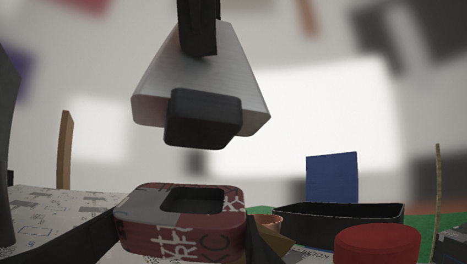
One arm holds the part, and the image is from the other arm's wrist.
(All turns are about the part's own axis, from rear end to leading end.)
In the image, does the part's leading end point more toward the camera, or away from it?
toward

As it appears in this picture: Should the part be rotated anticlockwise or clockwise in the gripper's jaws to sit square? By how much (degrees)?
anticlockwise, 22°
